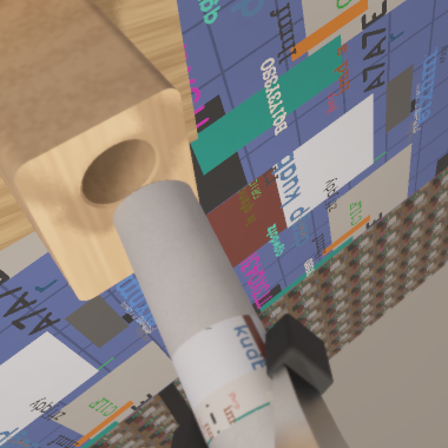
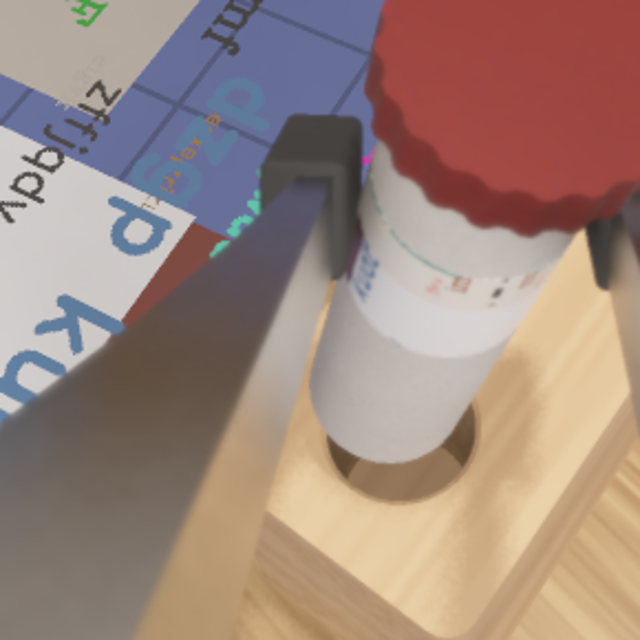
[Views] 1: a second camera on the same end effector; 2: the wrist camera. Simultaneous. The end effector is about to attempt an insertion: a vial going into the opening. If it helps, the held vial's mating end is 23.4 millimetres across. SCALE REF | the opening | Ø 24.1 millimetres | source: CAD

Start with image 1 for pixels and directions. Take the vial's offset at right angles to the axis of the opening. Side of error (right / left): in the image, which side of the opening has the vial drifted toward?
Right
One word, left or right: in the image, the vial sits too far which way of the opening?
right
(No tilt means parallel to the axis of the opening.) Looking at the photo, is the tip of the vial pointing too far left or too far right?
It's pointing too far right.
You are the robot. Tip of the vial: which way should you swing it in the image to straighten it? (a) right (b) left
b
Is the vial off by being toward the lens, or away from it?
Toward the lens, 0.6 mm.
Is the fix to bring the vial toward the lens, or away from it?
Away from the lens, 0.6 mm.
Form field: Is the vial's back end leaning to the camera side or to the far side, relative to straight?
The back end leans 2° to the far side.
